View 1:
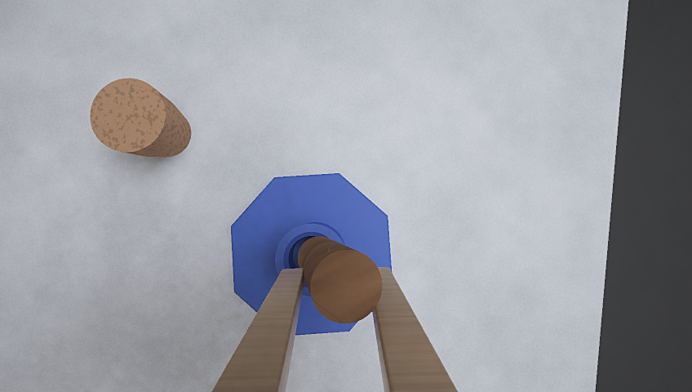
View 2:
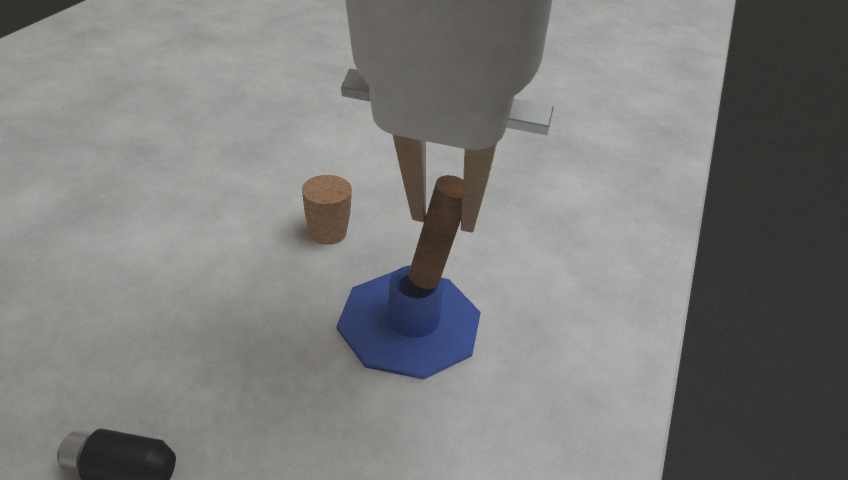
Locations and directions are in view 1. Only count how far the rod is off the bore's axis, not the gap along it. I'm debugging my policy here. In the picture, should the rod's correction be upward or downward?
Downward
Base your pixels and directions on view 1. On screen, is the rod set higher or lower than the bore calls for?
higher
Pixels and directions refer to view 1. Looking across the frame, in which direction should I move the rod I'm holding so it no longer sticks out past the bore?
To the left.
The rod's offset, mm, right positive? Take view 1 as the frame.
3.8 mm
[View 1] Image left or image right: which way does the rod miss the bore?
Image right
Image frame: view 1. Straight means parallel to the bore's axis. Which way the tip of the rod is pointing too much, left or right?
It points too much to the left.
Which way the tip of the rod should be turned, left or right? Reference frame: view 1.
It should be turned to the right.
